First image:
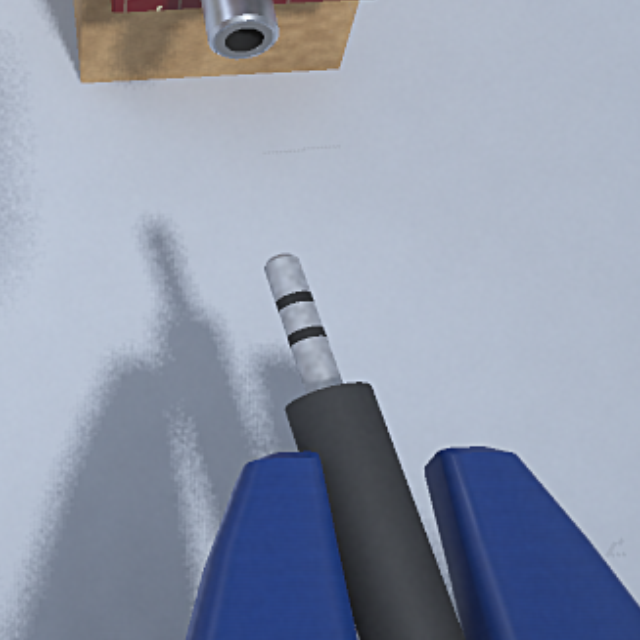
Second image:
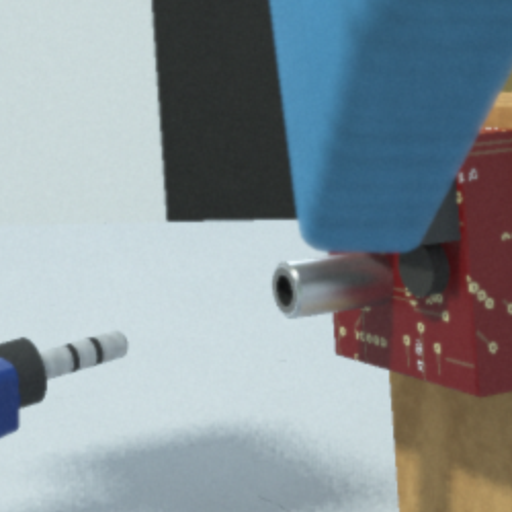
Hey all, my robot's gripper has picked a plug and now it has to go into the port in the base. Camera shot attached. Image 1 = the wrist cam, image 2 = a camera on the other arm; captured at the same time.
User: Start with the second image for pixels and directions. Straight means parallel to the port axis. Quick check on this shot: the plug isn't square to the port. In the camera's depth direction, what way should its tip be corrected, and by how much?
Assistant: Toward the camera, 7.8°
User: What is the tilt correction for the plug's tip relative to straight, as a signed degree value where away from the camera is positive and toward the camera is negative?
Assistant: -7.8°
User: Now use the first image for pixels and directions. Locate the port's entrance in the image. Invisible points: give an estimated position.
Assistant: [244, 39]
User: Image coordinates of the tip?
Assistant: [279, 258]
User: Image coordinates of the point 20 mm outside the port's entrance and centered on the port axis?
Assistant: [276, 200]
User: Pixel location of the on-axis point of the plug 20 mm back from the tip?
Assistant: [351, 464]
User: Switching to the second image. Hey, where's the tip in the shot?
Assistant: [122, 342]
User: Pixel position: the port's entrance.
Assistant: [284, 290]
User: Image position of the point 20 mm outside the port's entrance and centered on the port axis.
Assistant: [151, 309]
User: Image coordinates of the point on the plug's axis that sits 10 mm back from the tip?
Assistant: [57, 362]
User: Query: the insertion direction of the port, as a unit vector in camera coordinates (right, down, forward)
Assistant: [0.92, -0.05, 0.38]
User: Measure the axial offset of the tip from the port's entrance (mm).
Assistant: 24.5
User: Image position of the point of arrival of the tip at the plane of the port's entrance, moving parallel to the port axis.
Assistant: [286, 317]
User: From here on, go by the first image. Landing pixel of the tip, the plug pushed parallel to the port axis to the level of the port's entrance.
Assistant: [240, 60]
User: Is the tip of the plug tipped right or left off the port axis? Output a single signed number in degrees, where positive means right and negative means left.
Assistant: -7.6
